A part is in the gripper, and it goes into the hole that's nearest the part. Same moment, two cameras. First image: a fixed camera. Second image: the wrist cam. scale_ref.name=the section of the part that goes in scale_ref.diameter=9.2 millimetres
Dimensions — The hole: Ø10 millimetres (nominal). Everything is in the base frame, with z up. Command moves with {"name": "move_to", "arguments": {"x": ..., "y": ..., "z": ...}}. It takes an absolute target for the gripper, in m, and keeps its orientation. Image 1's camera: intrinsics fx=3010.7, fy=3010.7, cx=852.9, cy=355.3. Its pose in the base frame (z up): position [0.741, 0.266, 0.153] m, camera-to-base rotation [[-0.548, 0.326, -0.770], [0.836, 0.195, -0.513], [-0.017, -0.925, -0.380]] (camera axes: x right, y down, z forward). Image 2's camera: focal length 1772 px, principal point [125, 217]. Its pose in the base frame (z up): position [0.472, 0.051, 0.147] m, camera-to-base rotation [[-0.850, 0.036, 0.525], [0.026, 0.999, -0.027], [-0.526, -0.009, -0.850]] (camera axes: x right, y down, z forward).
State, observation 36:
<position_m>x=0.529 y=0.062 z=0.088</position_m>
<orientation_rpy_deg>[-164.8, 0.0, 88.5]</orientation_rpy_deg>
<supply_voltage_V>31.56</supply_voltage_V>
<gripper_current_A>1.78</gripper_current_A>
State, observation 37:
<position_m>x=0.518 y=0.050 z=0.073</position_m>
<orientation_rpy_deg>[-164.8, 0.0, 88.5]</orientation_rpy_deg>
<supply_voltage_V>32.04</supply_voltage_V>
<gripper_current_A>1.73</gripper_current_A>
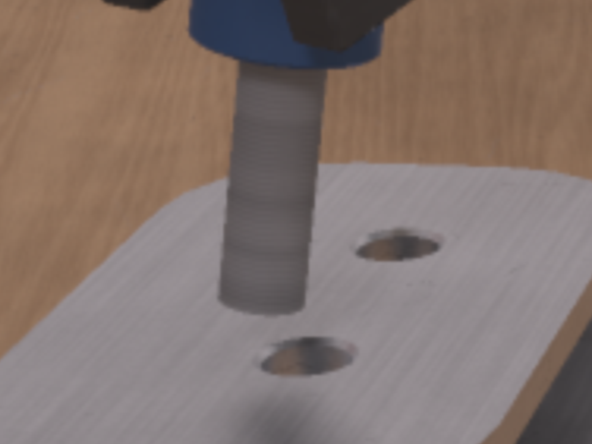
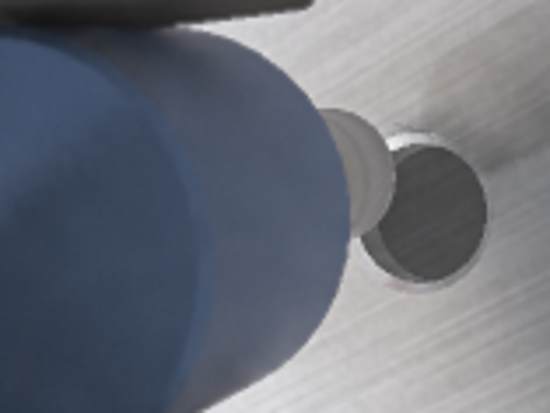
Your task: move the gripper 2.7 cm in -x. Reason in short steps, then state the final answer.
Now at x=0.518 y=0.050 z=0.073
Move by x=-0.027 y=0.000 z=0.000
x: 0.518 - 0.027 = 0.491
y: 0.050 + 0.000 = 0.050
z: 0.073 + 0.000 = 0.073
Final answer: {"name": "move_to", "arguments": {"x": 0.491, "y": 0.050, "z": 0.073}}

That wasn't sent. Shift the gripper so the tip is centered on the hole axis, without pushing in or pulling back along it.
{"name": "move_to", "arguments": {"x": 0.515, "y": 0.053, "z": 0.073}}

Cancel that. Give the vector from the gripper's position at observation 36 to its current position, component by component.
x=-0.011 y=-0.012 z=-0.015

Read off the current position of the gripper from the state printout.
x=0.518 y=0.050 z=0.073
